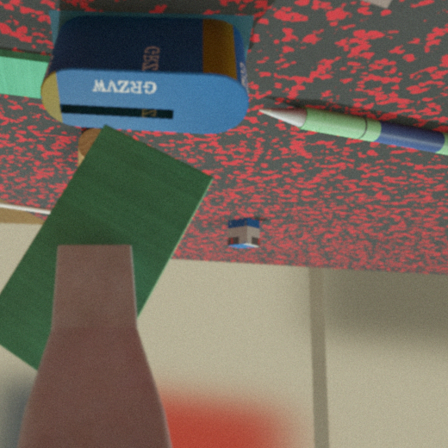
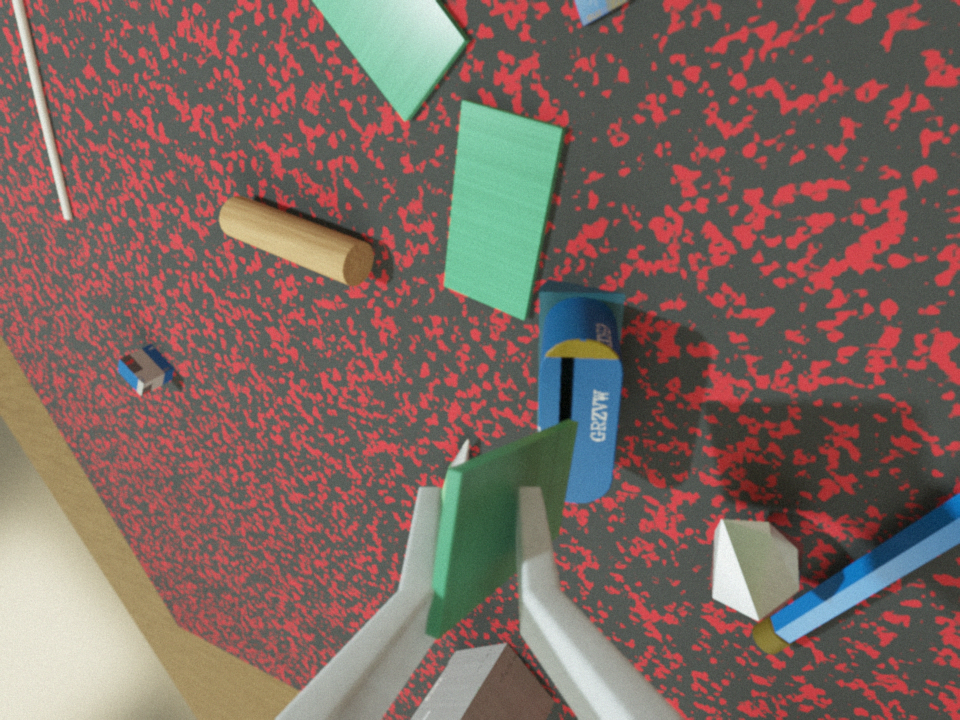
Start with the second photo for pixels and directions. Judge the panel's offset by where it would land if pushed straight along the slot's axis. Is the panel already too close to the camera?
No
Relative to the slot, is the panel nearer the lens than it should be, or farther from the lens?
Farther
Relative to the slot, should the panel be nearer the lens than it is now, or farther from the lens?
Nearer
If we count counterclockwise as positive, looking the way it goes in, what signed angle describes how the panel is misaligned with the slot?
-3°
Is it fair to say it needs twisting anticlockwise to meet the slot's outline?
Yes
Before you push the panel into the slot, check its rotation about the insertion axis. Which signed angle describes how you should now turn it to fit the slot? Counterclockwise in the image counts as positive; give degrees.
+3°
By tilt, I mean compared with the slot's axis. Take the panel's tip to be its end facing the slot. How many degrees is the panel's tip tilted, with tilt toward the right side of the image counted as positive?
20°
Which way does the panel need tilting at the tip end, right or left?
Left
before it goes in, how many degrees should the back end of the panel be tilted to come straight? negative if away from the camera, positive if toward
-27°
